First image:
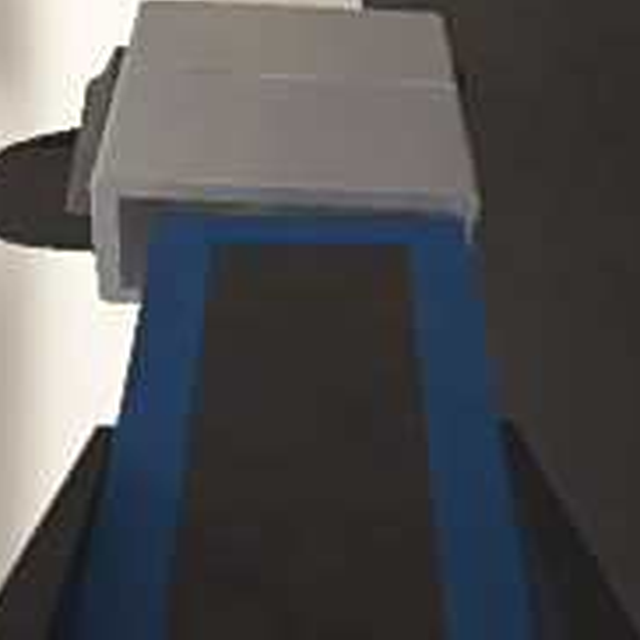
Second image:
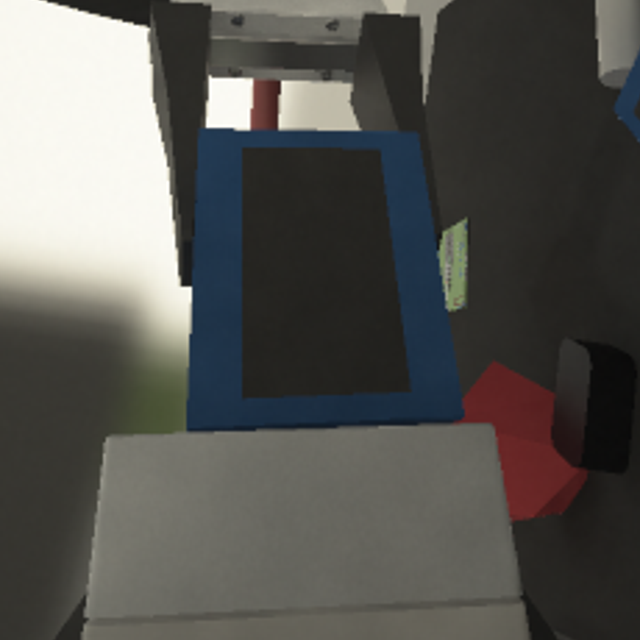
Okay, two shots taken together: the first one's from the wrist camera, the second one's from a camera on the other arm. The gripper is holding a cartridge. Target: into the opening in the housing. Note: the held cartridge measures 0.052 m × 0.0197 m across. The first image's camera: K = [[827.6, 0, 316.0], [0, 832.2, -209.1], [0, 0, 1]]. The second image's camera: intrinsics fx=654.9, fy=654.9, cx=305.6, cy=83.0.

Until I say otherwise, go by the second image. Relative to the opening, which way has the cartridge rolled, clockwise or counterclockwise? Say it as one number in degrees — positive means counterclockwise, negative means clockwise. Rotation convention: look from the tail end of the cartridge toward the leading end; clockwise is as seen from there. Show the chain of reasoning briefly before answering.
Across its leading end, its midline runs from [189, 437] to [447, 425]
Matched to the opening, that would run from [190, 438] to [449, 424]
So it's rolled about 4° counterclockwise
Answer: 4
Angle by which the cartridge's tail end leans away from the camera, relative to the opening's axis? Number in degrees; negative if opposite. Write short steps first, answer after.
Leading end at [321, 431]
50 mm back along its center line: [308, 194]
If it were straight, that would be at [311, 194]
The difference has a component of 0.3 px toward the camera
At about 1.72 px/mm, that's 0.3 / 1.72 = 0.2 mm
Its tail end leans asin(0.2 / 50) = 0° that way
Answer: 0
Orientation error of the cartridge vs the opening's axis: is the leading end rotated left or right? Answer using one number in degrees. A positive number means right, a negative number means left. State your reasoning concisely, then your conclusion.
Leading end at [321, 431]
50 mm back along its center line: [308, 194]
If it were straight, that would be at [311, 194]
The difference has a component of 3.6 px left
At about 4.21 px/mm, that's 3.6 / 4.21 = 0.9 mm
Its tail end leans asin(0.9 / 50) = 1° that way, so its leading end points right
Answer: 1
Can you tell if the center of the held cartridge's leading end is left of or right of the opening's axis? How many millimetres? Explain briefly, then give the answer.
Leading end at [321, 431], opening at [299, 438]
Gap along the axis ≈ 1.4 mm
Pushed straight in, it lands at [322, 439]
Its miss has a component of 22.9 px right
Scale that way ≈ 5.19 px/mm
Offset = 22.9 / 5.19 = 4.4 mm
Answer: right, 4.4 mm
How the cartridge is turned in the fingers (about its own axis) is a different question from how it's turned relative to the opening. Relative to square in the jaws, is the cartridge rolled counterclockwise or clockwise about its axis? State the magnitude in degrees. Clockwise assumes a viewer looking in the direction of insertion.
0 degrees
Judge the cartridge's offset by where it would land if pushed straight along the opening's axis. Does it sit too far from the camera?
Yes.
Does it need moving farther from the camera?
No.
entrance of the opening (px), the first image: [282, 251]
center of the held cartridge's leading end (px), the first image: [309, 250]
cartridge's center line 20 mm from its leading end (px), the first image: [307, 374]
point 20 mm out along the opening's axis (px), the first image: [279, 373]
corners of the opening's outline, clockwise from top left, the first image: [117, 196], [454, 211], [432, 302], [121, 290]
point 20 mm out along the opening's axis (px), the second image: [296, 329]
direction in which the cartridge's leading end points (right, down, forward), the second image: [0.05, 0.84, -0.55]
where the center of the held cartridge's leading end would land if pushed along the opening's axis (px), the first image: [309, 243]
